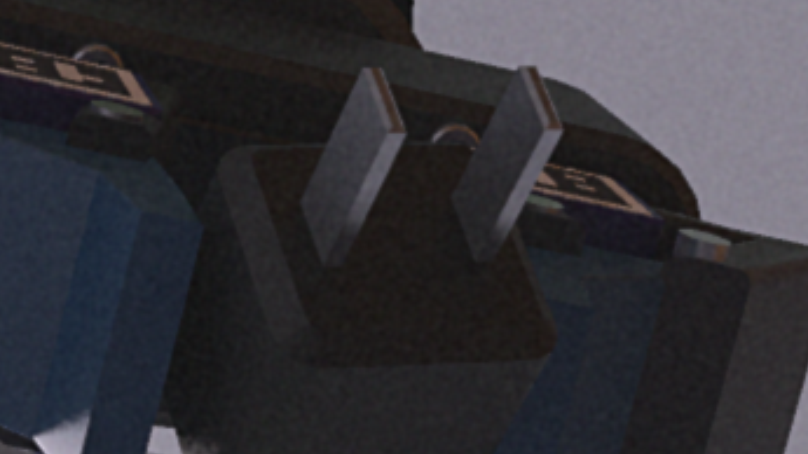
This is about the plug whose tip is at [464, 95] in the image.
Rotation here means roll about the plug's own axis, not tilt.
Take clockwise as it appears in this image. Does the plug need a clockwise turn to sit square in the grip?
Yes
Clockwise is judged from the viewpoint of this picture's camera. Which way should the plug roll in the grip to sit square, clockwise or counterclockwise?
Clockwise
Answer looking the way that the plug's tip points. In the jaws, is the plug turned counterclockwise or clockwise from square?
Clockwise
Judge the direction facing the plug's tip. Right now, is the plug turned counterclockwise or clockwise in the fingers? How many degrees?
Counterclockwise, 17°
